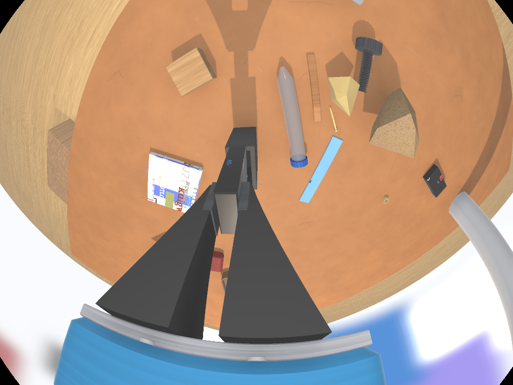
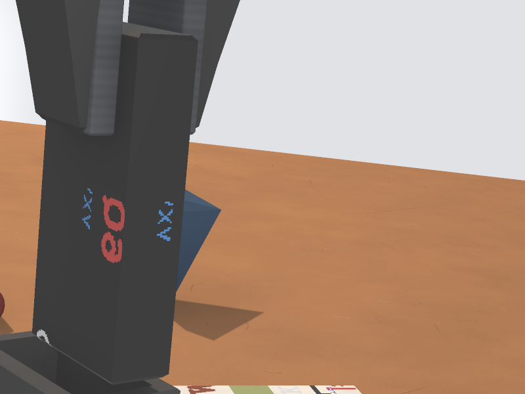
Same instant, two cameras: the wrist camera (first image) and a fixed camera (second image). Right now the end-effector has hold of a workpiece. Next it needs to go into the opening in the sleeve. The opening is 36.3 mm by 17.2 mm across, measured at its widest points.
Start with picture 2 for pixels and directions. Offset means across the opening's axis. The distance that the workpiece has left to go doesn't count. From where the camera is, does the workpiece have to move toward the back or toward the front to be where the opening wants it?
back
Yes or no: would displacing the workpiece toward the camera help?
No
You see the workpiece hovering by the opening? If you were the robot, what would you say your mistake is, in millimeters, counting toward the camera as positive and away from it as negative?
+7.0 mm
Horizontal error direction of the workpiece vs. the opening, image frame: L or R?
R
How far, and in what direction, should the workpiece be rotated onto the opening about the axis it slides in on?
2 degrees counterclockwise
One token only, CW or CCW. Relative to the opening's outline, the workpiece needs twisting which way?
CCW
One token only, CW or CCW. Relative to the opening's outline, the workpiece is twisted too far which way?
CW
